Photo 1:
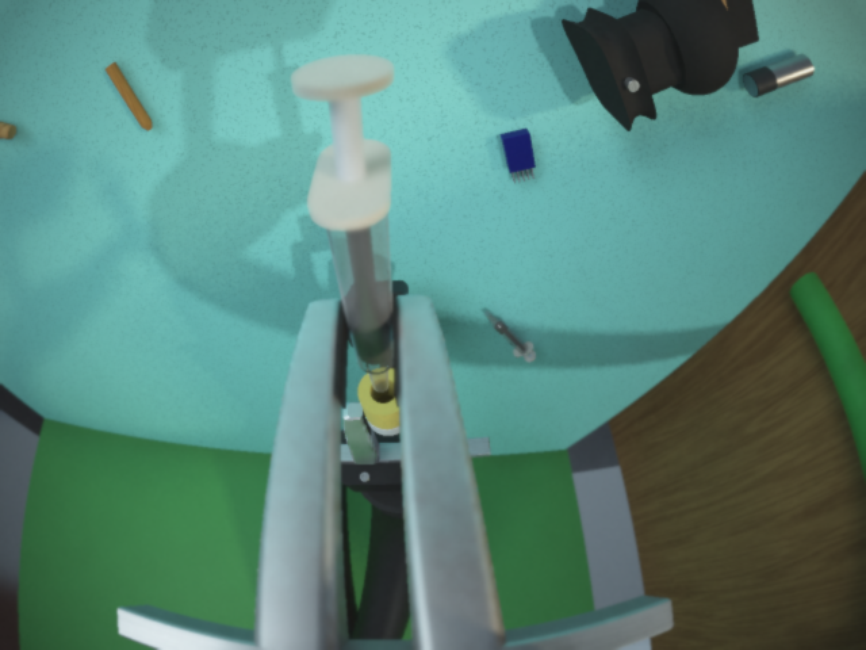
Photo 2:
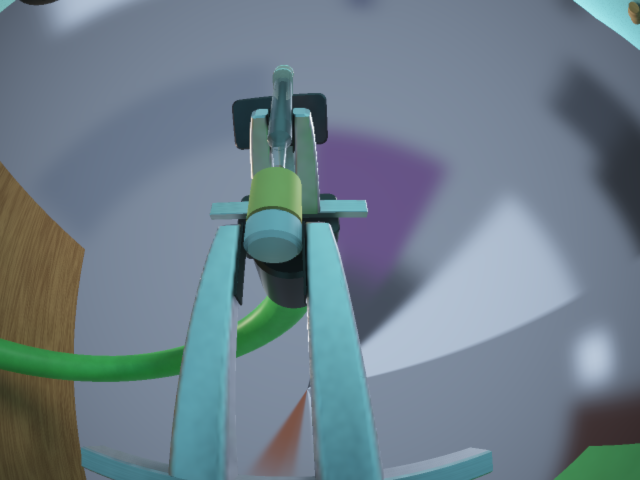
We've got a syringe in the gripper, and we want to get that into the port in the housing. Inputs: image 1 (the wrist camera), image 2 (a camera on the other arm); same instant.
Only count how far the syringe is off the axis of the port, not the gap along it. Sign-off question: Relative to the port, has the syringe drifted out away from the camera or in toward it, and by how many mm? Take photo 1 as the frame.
In toward the camera, 2 mm
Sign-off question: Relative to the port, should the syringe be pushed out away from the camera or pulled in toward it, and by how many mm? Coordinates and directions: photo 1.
Out away from the camera, 2 mm
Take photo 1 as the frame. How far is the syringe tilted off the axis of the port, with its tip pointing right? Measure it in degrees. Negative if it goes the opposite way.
-1
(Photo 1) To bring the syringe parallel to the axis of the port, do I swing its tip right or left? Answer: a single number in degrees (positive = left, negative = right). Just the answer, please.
-1
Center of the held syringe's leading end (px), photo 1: [380, 384]
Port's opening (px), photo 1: [383, 390]
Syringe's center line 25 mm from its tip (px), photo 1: [373, 340]
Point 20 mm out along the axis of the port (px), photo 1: [377, 361]
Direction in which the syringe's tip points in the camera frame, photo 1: [-0.06, 0.53, 0.84]
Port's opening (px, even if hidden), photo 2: [276, 185]
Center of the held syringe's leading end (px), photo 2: [278, 169]
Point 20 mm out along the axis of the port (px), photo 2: [279, 146]
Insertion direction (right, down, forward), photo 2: [0.05, 0.84, -0.55]
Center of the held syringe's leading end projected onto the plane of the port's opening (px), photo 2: [276, 190]
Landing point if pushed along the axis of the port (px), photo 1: [383, 397]
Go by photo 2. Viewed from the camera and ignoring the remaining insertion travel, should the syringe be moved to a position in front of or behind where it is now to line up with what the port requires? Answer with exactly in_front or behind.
in_front
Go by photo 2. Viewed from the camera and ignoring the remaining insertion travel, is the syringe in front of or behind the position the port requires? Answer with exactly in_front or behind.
behind
